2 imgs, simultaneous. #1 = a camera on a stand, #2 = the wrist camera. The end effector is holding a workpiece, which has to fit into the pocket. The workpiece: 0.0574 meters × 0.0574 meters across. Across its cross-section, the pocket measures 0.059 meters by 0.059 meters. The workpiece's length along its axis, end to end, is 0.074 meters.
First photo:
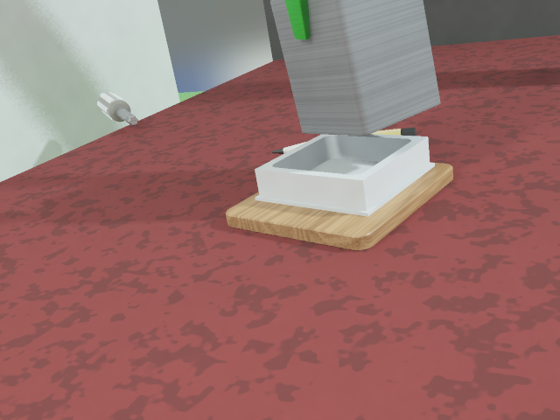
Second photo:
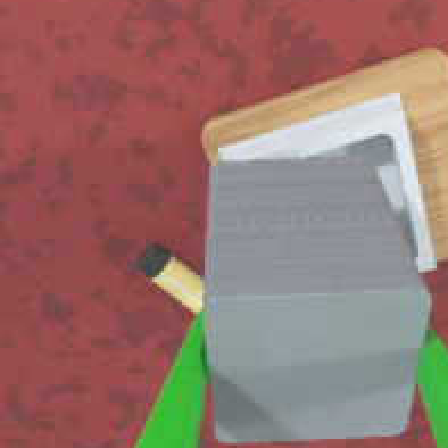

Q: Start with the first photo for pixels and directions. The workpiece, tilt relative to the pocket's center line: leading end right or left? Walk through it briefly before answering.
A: Leading end at (369, 118)
50 mm back along its center line: (350, 27)
If it were straight, that would be at (359, 26)
The difference has a component of 9.1 px left
At about 1.92 px/mm, that's 9.1 / 1.92 = 4.7 mm
Its rear end leans asin(4.7 / 50) = 5° that way, so its leading end points right
Answer: Right

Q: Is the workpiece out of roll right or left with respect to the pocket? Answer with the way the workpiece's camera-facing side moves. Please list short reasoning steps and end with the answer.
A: Across its leading end, its midline runs from (330, 134) to (406, 103)
Matched to the pocket, that would run from (341, 134) to (394, 104)
So it's rolled about 17° left
Answer: Left

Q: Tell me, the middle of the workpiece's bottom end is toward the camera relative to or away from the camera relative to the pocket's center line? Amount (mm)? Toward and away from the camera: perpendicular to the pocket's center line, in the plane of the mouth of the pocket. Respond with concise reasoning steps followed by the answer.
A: The first photo: leading end at (369, 118), pocket at (341, 152)
The second photo: leading end at (291, 227), pocket at (334, 220)
Let g be the gap along the axis, d the offset away from the first photo's camera, and s the offset to the right in the first photo
s ≈ 17.4 mm
In the first photo it looks 16.7 mm out along the axis: 0.95 g + 0.3 d - 0.01 s = 16.7
In the second photo it looks -16.1 mm across the axis (right is positive): -0.81 d - 0.59 s = -16.1
Solving: g = 15.5 mm, d = 7.2 mm
Answer: 7.2 mm away

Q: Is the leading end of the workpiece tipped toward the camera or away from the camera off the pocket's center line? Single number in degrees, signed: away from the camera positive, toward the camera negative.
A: -3

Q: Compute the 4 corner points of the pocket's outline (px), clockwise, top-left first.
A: (268, 166), (328, 134), (414, 139), (359, 175)

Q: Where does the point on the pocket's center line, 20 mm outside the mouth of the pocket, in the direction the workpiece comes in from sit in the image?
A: (337, 118)

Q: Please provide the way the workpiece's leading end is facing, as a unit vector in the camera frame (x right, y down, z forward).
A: [0.25, 0.92, 0.31]

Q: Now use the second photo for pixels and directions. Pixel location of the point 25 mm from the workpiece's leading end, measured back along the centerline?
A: (297, 267)

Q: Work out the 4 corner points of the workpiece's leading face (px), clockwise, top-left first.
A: (208, 160), (374, 154), (361, 283), (219, 289)

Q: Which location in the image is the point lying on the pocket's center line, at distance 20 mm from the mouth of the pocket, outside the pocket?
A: (340, 244)

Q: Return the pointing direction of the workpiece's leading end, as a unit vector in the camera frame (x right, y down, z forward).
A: [-0.03, -0.59, 0.81]

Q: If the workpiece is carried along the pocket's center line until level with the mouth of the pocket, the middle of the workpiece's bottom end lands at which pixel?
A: (289, 209)

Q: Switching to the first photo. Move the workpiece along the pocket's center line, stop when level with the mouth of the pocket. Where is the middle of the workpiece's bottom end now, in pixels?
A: (372, 145)
